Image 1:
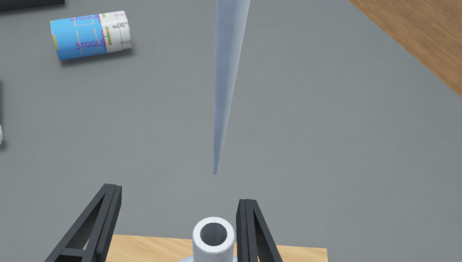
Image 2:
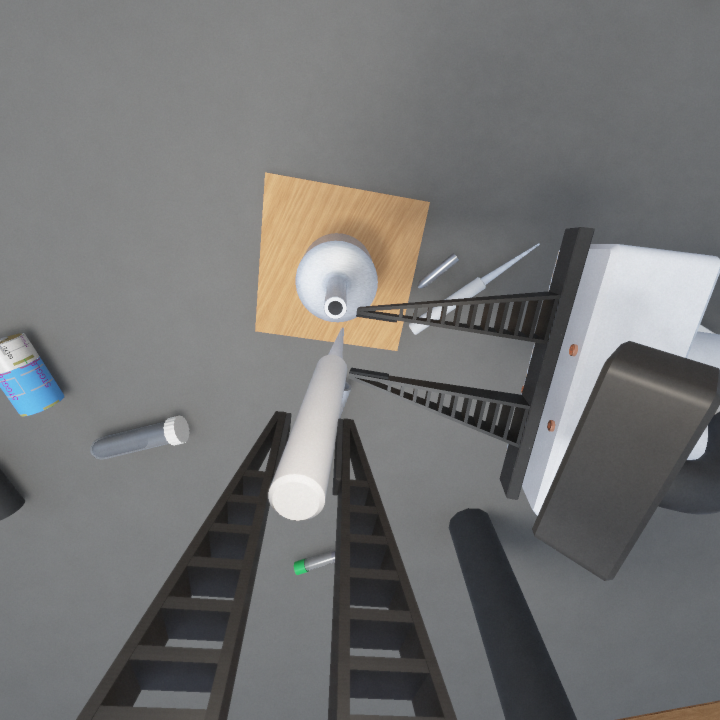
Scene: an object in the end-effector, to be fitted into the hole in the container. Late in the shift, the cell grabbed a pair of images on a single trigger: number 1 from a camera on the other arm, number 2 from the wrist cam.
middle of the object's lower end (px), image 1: [215, 172]
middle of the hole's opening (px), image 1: [213, 234]
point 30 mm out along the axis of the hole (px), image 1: [215, 168]
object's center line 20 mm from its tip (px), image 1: [222, 105]
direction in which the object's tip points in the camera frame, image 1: [-0.09, 0.77, 0.64]
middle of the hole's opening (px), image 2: [335, 308]
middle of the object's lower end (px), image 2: [342, 328]
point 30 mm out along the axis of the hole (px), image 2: [334, 325]
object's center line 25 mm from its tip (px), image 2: [338, 345]
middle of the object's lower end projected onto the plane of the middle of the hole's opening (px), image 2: [342, 308]
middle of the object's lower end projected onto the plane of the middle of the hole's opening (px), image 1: [213, 246]
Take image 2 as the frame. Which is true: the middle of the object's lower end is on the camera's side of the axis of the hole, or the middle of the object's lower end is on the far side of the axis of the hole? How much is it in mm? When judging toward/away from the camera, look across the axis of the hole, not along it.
0.1 mm to the far side
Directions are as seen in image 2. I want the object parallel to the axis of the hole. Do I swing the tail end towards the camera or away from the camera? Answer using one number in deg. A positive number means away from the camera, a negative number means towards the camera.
3
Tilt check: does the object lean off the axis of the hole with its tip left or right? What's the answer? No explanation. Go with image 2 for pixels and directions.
right
